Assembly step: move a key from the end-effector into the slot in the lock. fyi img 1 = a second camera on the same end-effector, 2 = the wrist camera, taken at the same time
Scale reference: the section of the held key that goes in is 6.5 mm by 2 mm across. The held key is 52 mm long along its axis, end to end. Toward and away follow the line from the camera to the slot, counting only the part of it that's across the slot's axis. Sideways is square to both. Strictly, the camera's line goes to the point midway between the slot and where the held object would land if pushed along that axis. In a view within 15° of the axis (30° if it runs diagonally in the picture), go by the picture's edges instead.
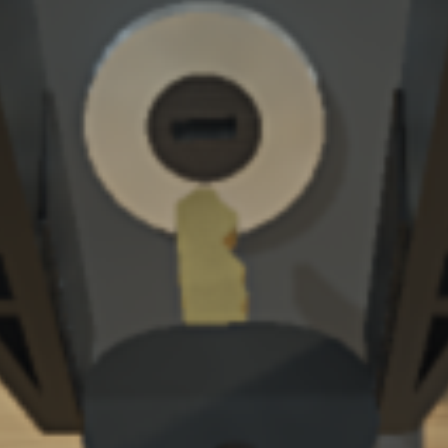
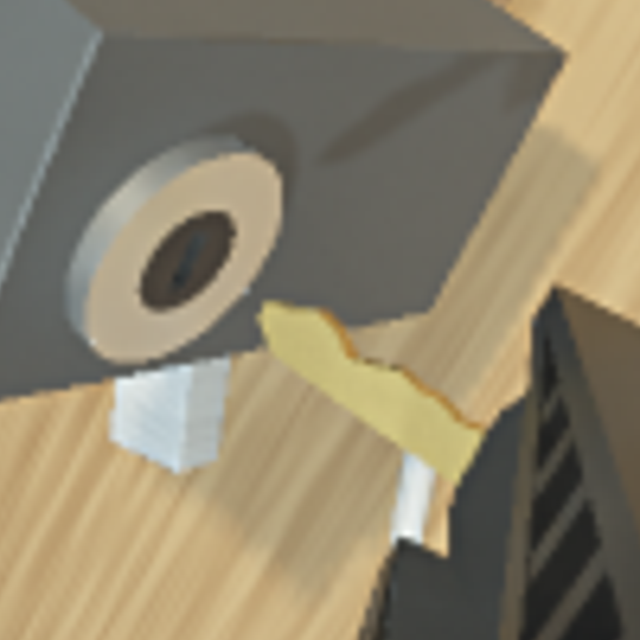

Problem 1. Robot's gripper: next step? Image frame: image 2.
Swing the key's rear end 5 degrees down in the image, pivoting on its leading end. Twist it 3 degrees counterclockwise, as seen from its rear end. Move the key 1.9 mm down in the image and 3.4 mm closer to the camera. Then guide it straight in.
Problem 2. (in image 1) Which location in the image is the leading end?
(204, 197)
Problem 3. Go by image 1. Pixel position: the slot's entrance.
(204, 129)
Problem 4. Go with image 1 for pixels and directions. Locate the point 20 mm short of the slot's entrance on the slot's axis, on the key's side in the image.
(201, 212)
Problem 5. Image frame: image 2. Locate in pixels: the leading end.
(268, 308)
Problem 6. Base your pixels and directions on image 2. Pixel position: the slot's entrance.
(187, 261)
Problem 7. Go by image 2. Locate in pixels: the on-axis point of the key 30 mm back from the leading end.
(509, 478)
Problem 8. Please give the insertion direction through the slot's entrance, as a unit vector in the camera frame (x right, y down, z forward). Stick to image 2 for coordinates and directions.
[-0.74, -0.52, 0.44]
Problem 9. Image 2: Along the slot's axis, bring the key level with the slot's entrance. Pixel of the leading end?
(213, 259)
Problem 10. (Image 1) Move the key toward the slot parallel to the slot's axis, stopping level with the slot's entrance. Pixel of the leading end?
(205, 163)
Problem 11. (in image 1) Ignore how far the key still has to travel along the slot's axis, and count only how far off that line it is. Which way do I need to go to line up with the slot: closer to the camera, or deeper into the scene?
Closer to the camera.
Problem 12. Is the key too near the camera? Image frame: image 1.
No
